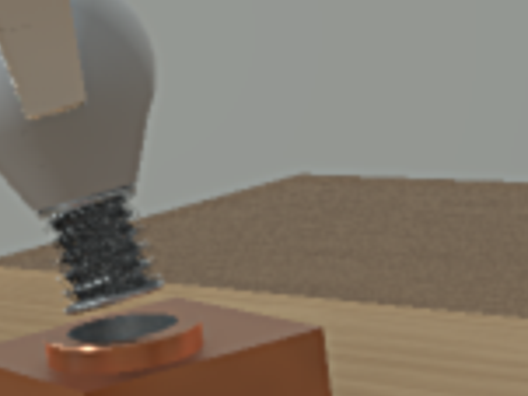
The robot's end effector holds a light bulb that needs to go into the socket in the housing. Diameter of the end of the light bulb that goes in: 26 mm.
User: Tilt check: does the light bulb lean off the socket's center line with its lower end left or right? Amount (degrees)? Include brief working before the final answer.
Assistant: Lower end at (115, 302)
30 mm back along its center line: (80, 181)
If it were straight, that would be at (99, 179)
The difference has a component of 18.4 px left
At about 4.15 px/mm, that's 18.4 / 4.15 = 4.4 mm
Its rear end leans asin(4.4 / 30) = 8° that way, so its lower end points right
Answer: Right, 8°
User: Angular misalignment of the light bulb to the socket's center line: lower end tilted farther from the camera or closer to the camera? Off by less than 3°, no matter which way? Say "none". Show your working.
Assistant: If it were straight, the light bulb would be seen about 78° from end-on
It's seen about 88° from end-on
Its rear end leans 88 - 78 = 10° farther from the camera, so its lower end points closer to the camera
Answer: Closer
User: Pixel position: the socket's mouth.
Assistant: (122, 327)
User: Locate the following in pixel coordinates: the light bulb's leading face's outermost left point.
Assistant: (68, 315)
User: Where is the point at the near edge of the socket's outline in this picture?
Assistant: (124, 339)
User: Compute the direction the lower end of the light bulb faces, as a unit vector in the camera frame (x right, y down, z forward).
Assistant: [0.28, 0.96, -0.08]
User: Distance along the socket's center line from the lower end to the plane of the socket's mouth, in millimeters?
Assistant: 6.4 mm
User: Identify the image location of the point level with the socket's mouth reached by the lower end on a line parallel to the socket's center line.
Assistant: (118, 327)
